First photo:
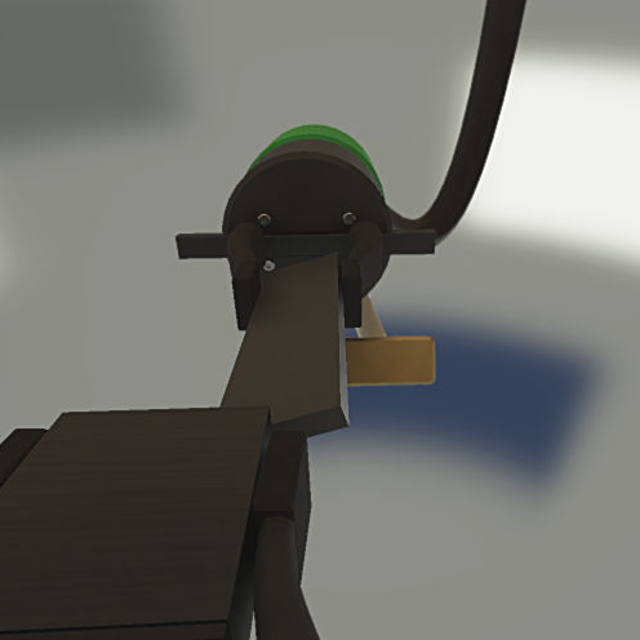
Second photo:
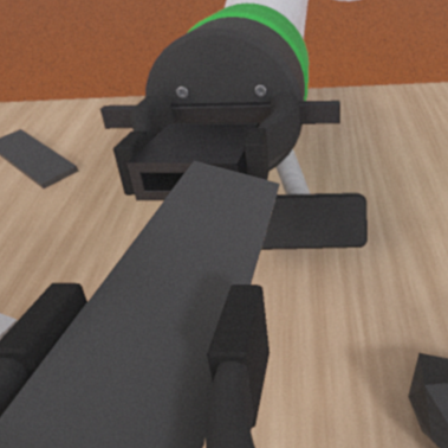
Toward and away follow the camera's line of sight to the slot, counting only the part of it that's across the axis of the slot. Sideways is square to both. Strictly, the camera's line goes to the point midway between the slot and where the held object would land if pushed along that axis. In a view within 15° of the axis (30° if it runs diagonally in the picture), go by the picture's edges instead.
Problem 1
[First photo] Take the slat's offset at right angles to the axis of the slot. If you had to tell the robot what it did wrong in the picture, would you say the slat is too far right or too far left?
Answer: I'd say it's too far right.
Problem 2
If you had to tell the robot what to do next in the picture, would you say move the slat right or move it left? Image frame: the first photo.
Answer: I'd say move it left.
